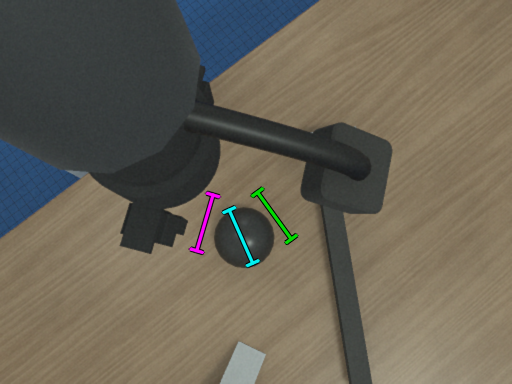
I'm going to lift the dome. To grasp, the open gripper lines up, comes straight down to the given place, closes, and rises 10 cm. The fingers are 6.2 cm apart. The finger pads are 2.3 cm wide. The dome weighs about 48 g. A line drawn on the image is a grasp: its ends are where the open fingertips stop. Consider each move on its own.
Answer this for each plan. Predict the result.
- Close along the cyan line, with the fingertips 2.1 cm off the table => It slips out of the fingers as they lift.
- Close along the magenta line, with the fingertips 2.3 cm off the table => The fingers miss it, and close on air.
